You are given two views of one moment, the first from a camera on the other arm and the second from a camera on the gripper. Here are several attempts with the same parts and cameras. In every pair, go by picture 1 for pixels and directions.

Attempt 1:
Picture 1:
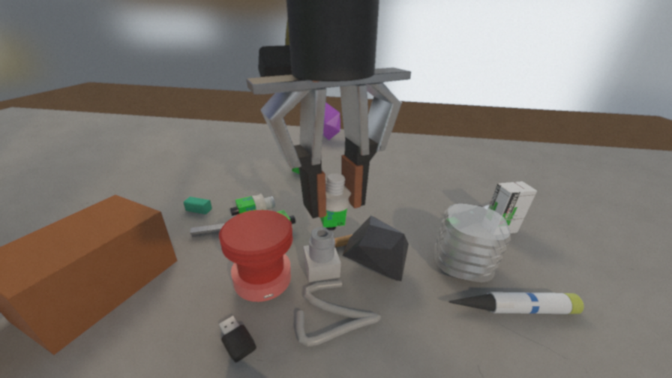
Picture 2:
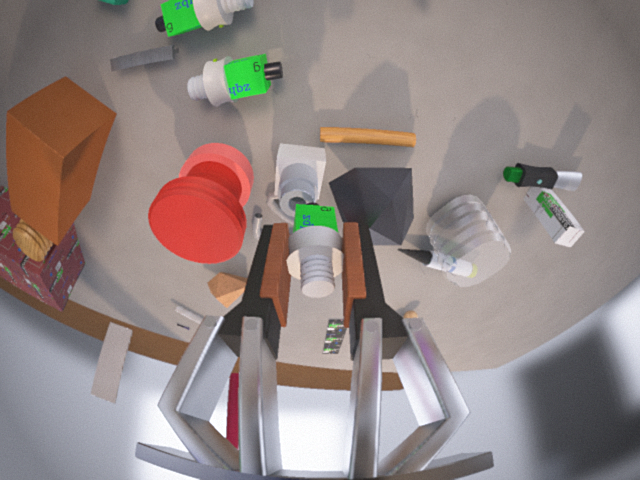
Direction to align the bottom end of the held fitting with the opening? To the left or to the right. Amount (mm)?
7.7 mm left
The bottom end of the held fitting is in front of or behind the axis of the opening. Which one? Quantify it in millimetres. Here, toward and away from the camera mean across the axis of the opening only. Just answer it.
3.3 mm behind
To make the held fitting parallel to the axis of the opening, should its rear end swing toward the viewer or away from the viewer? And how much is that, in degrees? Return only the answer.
0 degrees
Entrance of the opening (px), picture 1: (322, 233)

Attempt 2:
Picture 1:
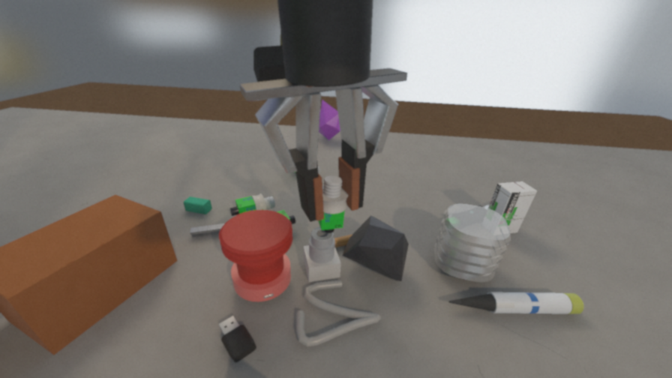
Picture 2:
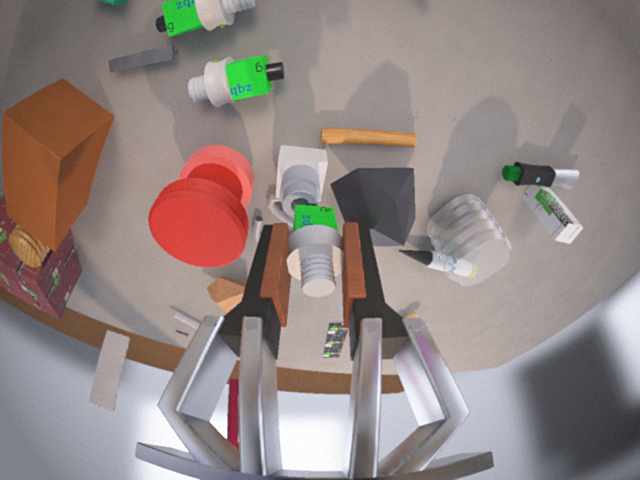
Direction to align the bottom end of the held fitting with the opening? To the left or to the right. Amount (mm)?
6.1 mm left
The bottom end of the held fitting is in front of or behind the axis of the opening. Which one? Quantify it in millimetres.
1.4 mm behind
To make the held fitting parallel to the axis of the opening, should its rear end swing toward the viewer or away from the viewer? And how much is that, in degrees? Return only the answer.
1 degree toward
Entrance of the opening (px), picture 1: (322, 233)

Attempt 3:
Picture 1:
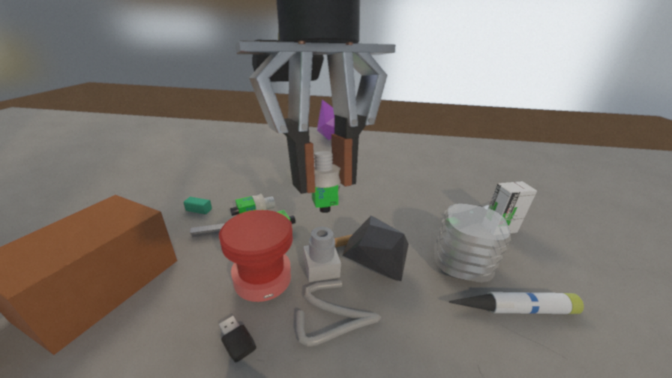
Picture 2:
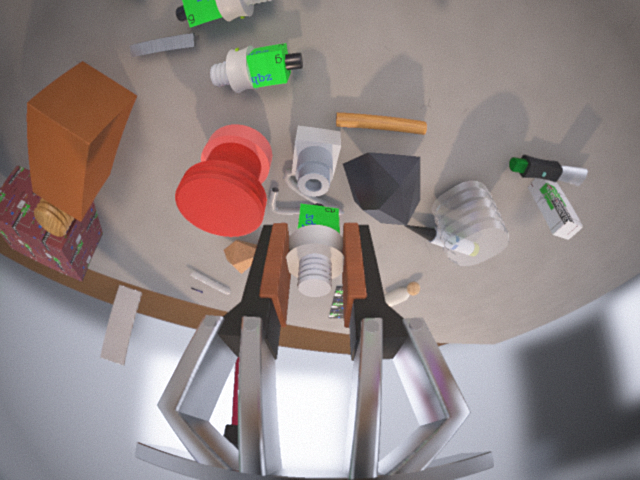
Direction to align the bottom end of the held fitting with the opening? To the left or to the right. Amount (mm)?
2.0 mm left
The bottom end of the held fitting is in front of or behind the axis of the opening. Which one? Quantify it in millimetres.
3.4 mm behind
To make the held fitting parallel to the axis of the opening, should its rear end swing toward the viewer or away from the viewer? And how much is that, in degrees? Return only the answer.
9 degrees toward
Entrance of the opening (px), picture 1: (322, 233)

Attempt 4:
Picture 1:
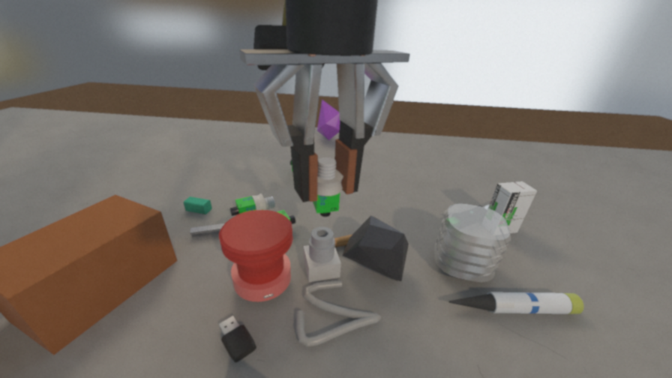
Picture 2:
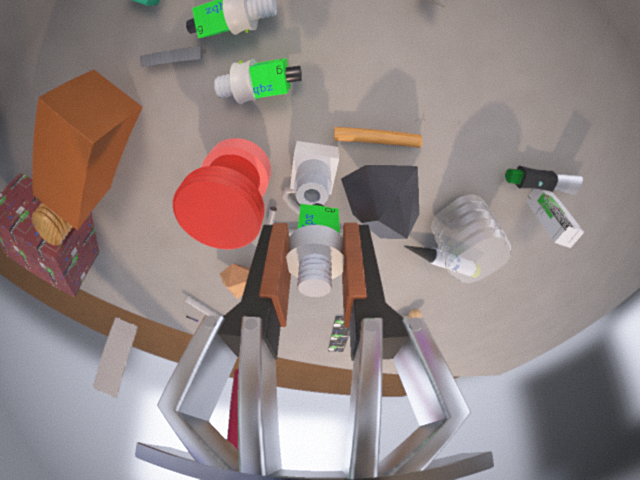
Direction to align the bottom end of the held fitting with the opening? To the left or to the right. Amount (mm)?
2.3 mm left
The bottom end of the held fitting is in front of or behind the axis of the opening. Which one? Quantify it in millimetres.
4.9 mm behind
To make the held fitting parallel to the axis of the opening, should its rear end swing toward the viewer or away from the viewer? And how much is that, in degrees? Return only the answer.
0 degrees
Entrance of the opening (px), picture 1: (322, 233)

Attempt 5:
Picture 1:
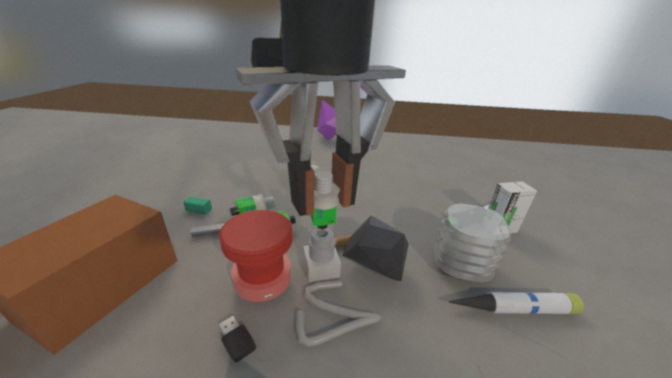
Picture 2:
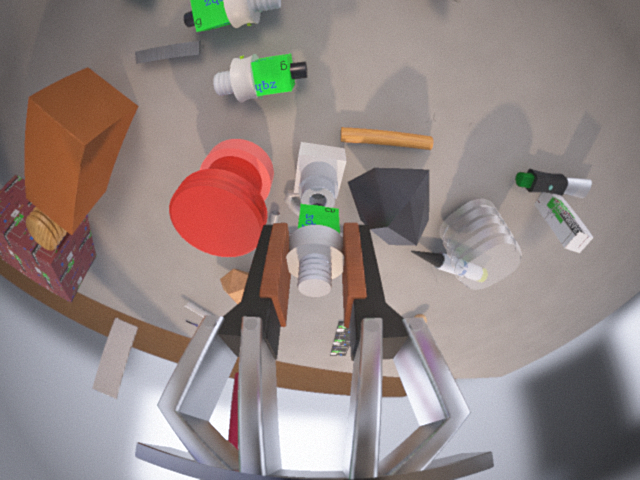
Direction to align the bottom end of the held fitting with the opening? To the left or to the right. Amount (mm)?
0.0 mm
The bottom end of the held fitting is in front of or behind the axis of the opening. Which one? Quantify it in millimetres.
0.0 mm
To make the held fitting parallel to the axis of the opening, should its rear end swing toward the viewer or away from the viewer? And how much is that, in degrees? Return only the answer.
0 degrees
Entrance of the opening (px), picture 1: (322, 233)

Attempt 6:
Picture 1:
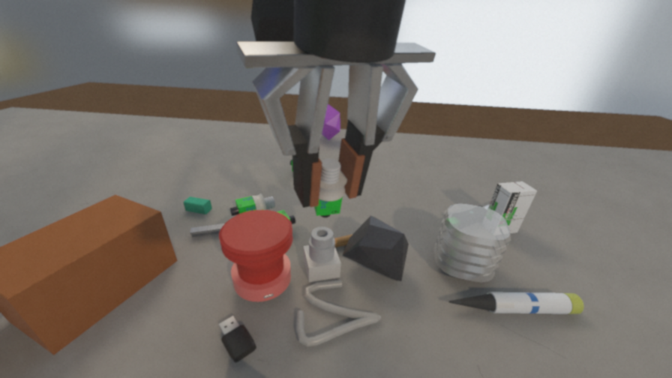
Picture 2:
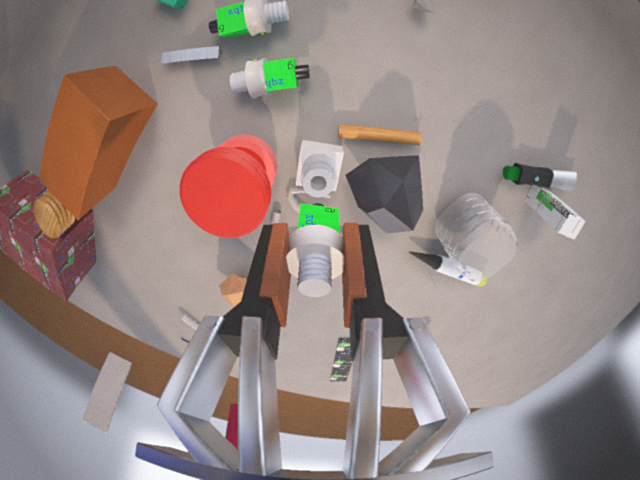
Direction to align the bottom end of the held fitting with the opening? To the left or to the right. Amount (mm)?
2.0 mm left
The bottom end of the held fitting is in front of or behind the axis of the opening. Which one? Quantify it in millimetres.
4.8 mm in front
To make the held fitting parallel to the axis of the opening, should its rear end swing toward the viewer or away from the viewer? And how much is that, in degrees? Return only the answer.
9 degrees away
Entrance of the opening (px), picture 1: (322, 233)
